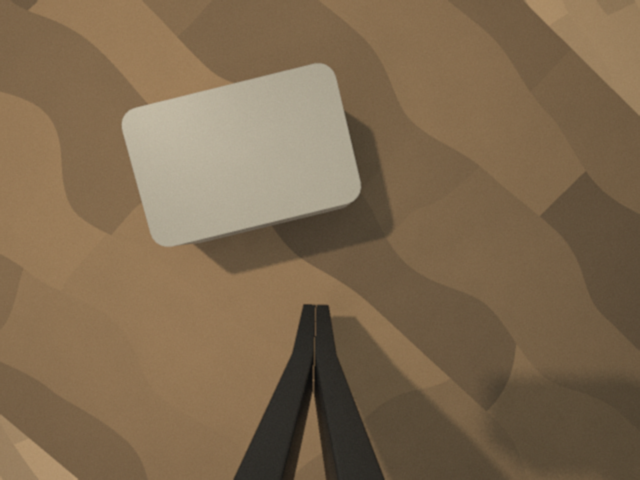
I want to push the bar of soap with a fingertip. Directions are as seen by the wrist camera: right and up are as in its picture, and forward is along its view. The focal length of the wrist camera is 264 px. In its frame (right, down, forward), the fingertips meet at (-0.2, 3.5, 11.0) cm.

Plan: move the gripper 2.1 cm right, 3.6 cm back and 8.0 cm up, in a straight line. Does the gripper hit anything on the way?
No.

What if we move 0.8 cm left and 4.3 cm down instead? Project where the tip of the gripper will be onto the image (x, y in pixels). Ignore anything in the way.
(297, 425)

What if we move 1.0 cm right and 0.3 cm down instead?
(340, 331)

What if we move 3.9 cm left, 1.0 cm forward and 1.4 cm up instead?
(229, 286)
